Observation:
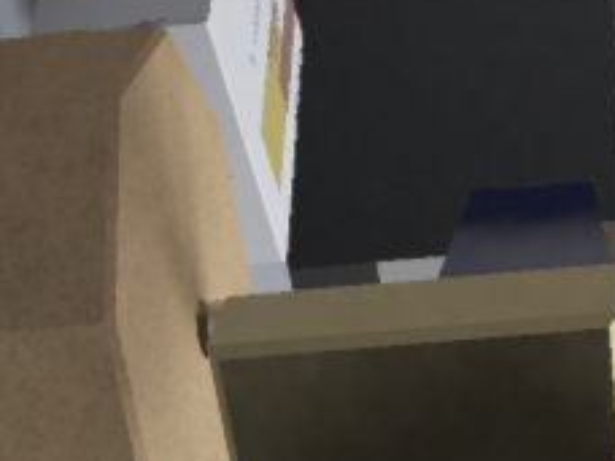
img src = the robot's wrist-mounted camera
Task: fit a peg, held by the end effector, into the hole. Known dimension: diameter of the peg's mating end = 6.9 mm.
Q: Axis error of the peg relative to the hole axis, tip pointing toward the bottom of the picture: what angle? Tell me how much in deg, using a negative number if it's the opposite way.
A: 0

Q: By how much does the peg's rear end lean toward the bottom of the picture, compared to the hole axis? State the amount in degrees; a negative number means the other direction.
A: 0

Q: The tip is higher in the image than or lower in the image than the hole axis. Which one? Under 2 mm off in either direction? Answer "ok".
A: ok

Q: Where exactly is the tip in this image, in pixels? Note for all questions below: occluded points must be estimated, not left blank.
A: [205, 328]

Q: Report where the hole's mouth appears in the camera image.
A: [204, 327]

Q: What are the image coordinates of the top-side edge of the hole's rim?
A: [201, 297]

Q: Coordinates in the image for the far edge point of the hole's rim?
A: [211, 327]

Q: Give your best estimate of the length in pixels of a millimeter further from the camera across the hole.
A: 2.0

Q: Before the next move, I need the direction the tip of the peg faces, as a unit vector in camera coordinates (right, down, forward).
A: [-1.00, 0.08, 0.03]

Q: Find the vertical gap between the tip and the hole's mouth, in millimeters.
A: 0.2 mm

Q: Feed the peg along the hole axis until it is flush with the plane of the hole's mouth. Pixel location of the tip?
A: [203, 328]

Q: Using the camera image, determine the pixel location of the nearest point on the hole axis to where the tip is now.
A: [205, 327]
